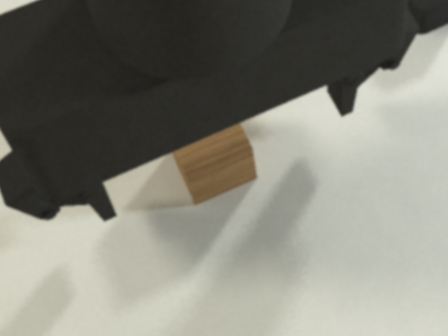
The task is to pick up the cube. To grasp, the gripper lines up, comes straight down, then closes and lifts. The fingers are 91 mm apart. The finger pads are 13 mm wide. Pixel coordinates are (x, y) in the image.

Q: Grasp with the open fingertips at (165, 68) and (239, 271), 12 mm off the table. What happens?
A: It's held firmly, and lifts cleanly.
